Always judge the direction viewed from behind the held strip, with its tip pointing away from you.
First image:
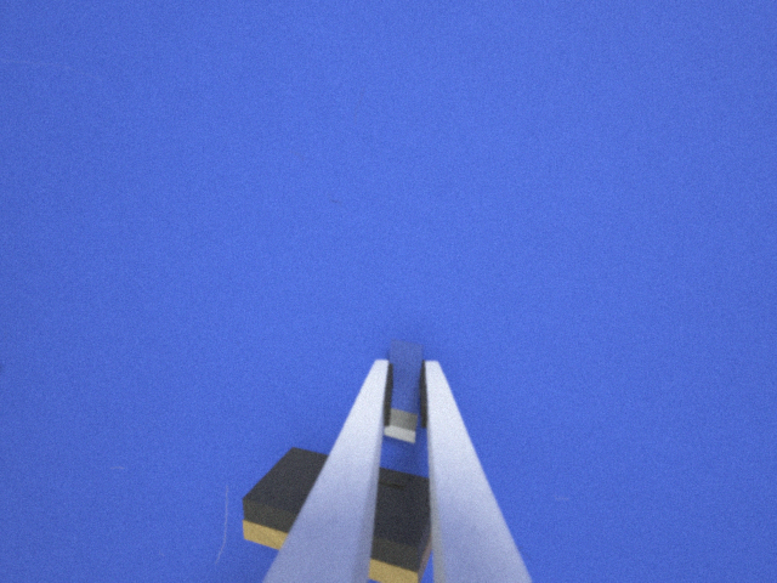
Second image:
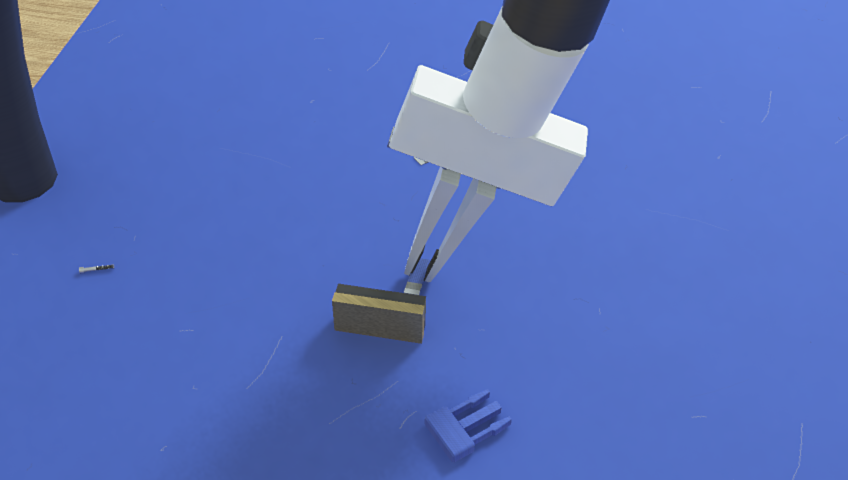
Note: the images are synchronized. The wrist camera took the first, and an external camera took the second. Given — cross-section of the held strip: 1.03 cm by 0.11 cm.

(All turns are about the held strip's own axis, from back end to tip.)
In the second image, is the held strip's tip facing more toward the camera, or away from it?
Toward
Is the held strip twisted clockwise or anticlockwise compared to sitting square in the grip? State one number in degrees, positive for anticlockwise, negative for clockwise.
-19.3
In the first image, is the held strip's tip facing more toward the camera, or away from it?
Away
